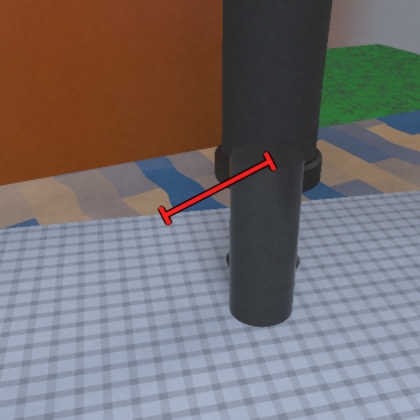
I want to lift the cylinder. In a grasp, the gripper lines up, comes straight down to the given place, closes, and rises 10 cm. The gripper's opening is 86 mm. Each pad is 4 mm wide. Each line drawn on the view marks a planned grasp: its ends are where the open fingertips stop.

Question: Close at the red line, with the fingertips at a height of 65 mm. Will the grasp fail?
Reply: Yes
